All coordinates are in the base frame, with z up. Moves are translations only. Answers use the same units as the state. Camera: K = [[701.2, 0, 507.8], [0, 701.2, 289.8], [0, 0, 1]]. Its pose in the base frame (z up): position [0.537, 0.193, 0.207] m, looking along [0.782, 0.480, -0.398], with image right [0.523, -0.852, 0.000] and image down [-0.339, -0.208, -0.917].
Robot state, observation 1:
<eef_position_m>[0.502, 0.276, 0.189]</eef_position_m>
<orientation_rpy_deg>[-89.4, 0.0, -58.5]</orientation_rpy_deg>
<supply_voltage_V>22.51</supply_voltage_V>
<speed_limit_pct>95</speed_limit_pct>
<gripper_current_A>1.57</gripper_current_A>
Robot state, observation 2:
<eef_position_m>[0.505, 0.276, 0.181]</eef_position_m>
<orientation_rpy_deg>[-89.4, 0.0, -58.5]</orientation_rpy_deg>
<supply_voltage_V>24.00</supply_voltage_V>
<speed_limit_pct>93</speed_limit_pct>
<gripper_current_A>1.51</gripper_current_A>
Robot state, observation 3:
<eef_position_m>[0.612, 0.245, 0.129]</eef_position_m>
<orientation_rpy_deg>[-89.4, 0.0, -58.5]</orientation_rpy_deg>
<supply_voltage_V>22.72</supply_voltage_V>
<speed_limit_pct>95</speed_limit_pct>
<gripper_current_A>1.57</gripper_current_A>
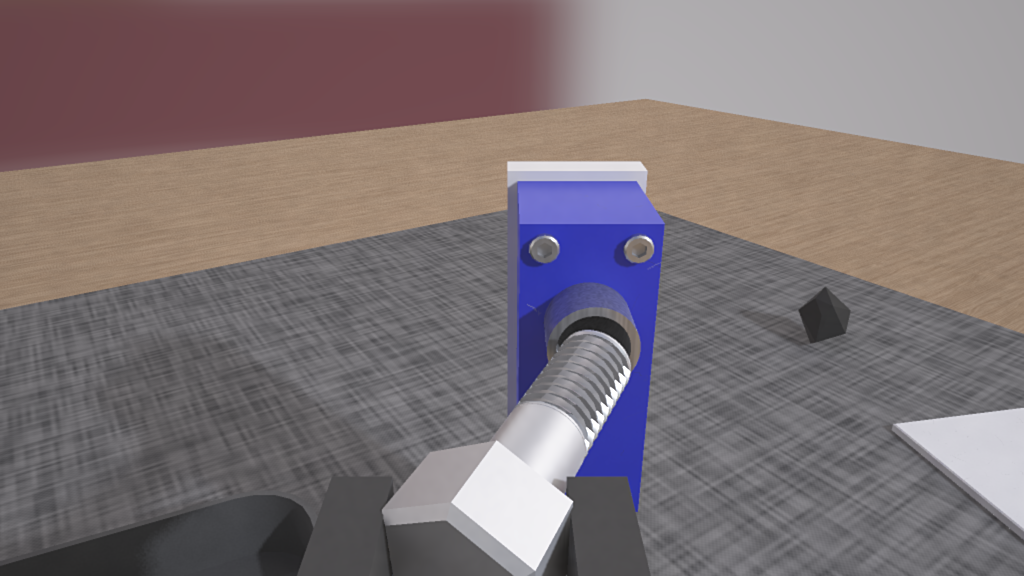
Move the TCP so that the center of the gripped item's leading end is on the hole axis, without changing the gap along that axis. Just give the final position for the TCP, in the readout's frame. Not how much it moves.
[0.612, 0.245, 0.129]
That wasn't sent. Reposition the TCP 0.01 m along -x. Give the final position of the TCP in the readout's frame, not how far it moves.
[0.602, 0.245, 0.129]
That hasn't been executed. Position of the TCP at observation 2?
[0.505, 0.276, 0.181]
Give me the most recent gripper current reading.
1.57 A
